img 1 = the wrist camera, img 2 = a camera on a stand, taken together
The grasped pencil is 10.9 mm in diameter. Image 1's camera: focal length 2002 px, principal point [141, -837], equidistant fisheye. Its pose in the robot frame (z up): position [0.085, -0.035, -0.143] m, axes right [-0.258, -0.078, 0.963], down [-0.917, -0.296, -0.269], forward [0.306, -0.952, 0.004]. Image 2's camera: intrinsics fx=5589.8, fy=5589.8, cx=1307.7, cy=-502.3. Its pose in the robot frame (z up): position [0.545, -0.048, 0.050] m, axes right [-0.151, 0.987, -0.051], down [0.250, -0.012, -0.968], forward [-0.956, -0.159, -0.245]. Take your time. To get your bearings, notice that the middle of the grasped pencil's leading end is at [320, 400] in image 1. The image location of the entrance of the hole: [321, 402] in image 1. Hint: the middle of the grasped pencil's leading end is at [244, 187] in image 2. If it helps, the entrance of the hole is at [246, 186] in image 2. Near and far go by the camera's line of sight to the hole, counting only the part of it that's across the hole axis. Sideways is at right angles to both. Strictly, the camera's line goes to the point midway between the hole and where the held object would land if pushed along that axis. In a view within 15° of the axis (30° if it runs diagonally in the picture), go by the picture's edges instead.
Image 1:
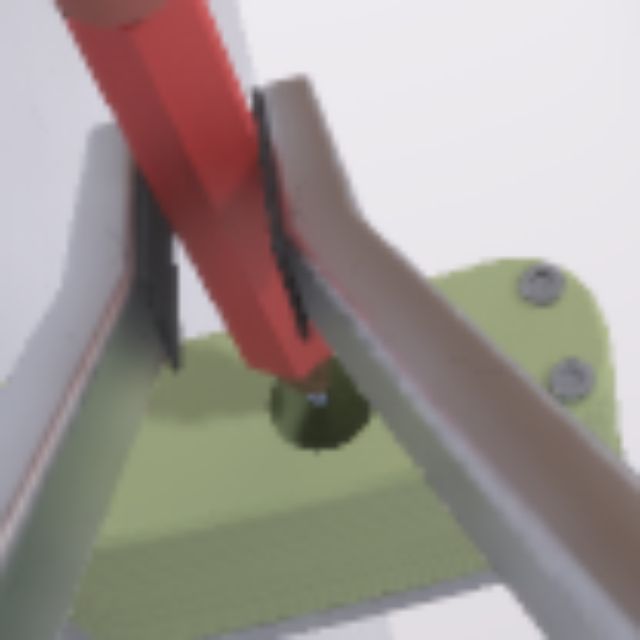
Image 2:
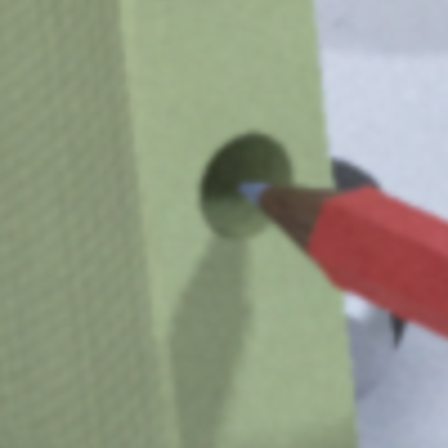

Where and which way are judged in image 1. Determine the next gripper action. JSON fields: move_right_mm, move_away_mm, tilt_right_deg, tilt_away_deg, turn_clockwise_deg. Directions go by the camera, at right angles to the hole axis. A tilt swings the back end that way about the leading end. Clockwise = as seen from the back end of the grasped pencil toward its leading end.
{"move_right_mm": 0.0, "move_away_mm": -0.3, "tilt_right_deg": 0, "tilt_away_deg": -1, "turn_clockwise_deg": 0}
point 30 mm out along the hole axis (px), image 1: [275, 308]
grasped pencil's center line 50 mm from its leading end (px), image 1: [233, 217]
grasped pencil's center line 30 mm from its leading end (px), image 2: [400, 258]
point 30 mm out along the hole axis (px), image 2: [407, 254]
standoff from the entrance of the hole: 0 mm
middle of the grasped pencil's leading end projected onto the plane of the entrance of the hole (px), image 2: [243, 187]
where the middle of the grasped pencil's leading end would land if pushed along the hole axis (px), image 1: [321, 400]
